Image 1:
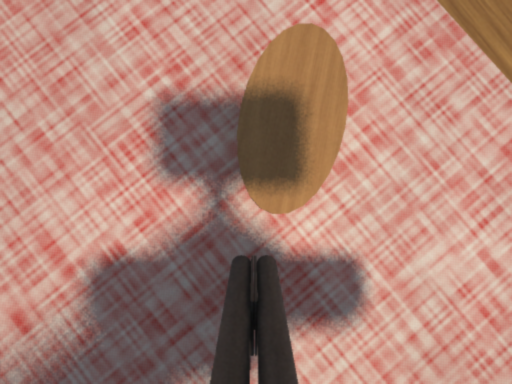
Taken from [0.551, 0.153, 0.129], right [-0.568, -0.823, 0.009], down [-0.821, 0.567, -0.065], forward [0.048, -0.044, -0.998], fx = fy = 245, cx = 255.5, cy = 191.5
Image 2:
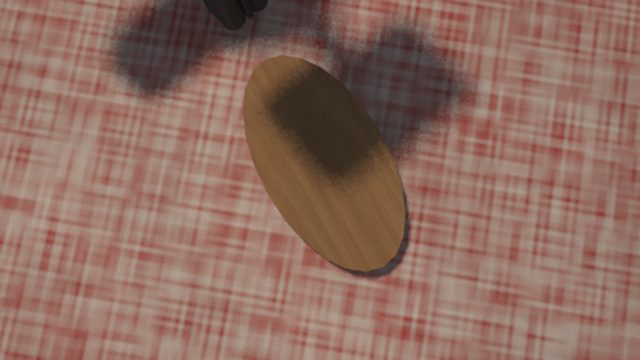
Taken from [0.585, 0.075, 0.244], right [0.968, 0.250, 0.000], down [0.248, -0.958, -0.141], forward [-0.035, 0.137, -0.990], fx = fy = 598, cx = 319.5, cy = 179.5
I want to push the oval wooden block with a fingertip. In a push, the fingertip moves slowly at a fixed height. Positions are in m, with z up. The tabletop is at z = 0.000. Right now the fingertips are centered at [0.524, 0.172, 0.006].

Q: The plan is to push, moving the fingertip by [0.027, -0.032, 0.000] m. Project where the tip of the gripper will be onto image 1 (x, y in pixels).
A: [276, 194]

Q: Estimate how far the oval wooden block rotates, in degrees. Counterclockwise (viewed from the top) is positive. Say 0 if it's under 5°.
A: 0
